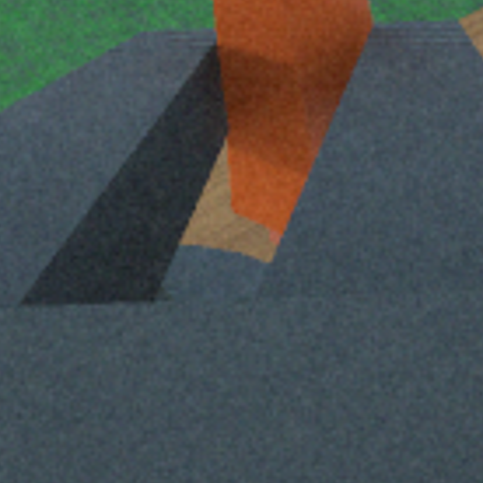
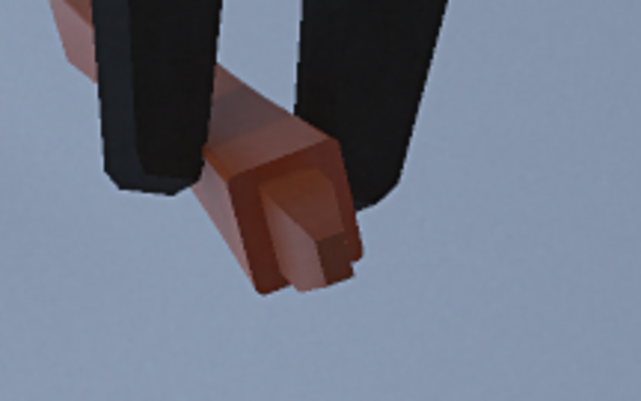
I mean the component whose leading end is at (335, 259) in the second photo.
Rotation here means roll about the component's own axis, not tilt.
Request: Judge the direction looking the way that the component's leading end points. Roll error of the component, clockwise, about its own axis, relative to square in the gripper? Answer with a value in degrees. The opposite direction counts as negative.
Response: 31

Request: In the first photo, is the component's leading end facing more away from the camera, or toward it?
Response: Away

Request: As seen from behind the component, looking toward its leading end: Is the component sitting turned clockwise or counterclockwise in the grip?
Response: Clockwise

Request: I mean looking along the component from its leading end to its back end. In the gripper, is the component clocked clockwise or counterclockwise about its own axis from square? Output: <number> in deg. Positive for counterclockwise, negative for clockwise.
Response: 31
